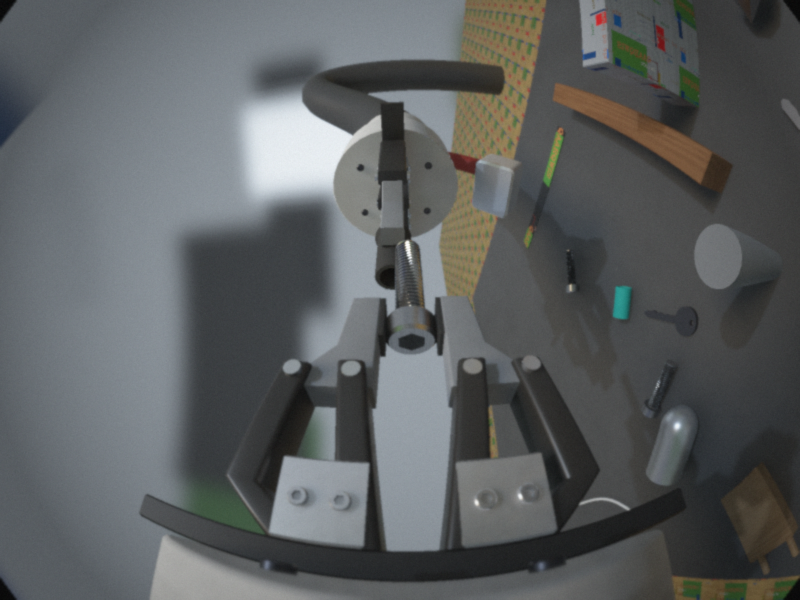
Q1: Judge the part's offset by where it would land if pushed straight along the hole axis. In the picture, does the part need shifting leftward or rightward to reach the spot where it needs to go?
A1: It needs shifting leftward.
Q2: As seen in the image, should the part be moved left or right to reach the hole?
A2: Left
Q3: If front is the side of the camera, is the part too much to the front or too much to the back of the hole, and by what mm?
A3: Too much to the front, 16 mm.
